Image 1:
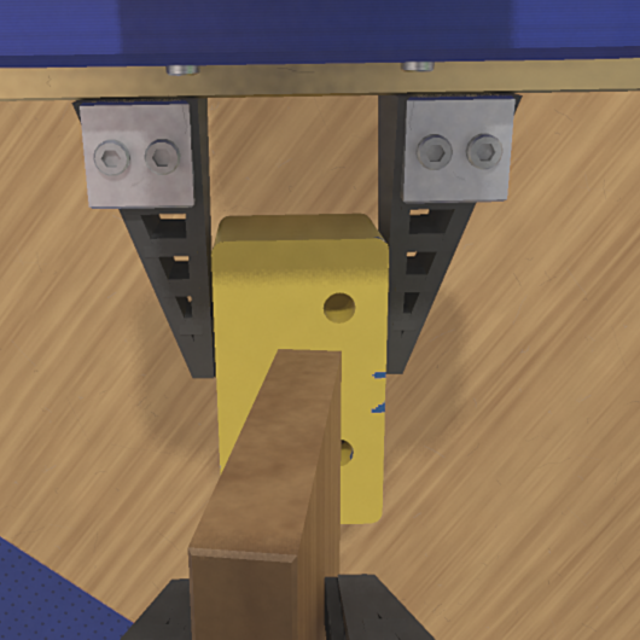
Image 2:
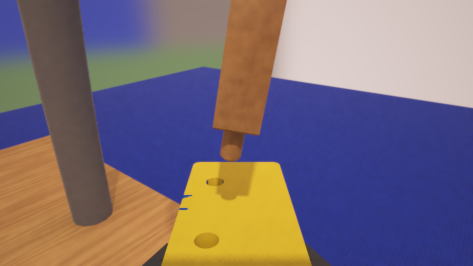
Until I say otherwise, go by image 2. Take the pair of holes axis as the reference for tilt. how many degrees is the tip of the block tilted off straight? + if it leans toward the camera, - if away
-3°
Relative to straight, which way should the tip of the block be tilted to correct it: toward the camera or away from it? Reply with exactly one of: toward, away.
toward
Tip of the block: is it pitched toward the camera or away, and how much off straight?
Away, 3°
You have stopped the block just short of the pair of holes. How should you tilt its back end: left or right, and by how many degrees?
Left, 9°
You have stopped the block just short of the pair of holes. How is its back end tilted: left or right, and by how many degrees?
Right, 9°
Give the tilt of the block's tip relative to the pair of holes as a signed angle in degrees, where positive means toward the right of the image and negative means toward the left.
-9°
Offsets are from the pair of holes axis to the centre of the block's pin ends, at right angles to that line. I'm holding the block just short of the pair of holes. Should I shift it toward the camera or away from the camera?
I should shift it toward the camera.
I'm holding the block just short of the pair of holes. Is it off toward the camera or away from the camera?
It's off away from the camera.
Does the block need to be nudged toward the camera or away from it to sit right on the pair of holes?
Toward it
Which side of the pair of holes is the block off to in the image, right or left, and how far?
Right, 5.2 mm
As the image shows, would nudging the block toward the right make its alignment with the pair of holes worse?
Yes
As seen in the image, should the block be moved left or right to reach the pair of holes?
Left
